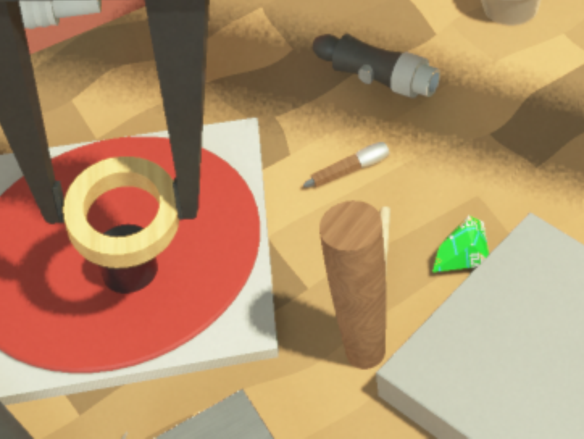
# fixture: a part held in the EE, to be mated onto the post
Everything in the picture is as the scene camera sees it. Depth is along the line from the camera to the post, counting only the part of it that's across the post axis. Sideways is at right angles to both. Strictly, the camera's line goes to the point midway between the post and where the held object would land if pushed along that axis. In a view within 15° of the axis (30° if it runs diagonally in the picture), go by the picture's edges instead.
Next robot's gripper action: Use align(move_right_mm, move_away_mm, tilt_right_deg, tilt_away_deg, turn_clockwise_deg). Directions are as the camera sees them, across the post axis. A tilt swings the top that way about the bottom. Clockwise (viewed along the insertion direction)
align(-3.4, 13.3, -3, 12, 0)
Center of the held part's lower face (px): (124, 218)
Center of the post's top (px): (123, 245)
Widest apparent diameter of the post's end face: 58 px
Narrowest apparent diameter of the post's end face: 42 px
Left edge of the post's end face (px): (95, 254)
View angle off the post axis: 39°
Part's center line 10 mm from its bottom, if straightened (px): (119, 202)
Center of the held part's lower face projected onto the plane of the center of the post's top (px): (137, 266)
